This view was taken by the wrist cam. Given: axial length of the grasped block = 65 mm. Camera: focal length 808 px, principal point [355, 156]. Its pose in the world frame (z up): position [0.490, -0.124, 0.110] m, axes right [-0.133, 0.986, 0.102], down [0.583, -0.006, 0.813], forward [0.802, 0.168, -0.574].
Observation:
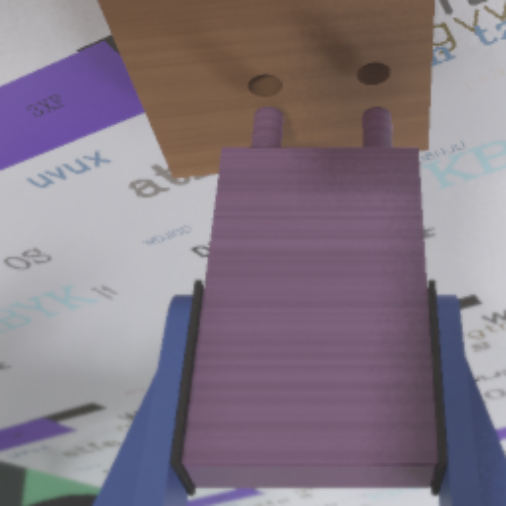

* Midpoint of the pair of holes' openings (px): [319, 79]
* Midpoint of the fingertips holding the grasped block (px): [316, 301]
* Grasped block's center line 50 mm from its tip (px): [314, 372]
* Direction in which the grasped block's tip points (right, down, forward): [0.00, -0.79, 0.61]
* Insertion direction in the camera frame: [-0.10, -0.81, 0.57]
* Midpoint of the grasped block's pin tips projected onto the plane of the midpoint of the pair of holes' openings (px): [321, 97]
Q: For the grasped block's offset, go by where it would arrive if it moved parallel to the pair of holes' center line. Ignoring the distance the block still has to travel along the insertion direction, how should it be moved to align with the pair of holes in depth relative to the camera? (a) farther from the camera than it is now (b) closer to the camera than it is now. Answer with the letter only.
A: b
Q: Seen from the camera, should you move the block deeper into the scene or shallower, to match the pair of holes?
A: Shallower
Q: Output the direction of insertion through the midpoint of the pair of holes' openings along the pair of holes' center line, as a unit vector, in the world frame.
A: [0.00, 0.00, -1.00]
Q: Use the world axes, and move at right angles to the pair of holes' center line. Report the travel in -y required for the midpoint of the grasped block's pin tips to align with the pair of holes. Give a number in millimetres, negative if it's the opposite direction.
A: 1
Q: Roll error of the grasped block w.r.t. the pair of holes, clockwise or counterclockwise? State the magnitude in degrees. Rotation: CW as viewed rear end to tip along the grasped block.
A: Clockwise, 3 deg
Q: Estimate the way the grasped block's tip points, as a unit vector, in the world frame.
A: [0.03, 0.11, -0.99]
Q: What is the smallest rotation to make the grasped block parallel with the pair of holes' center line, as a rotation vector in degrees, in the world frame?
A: [-6, 2, 0]
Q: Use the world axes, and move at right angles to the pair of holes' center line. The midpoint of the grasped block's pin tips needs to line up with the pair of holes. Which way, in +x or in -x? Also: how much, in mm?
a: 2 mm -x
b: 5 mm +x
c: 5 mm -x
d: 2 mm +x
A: c
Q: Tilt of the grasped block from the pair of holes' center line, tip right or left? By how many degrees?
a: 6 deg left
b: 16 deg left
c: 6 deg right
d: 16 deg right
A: c
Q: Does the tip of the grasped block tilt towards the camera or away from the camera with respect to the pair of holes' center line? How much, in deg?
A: Away, 3 deg
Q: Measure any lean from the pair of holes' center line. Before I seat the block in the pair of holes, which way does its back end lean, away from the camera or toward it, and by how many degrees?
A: Toward the camera, by 3 degrees.
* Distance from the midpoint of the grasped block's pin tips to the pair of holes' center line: 5 mm
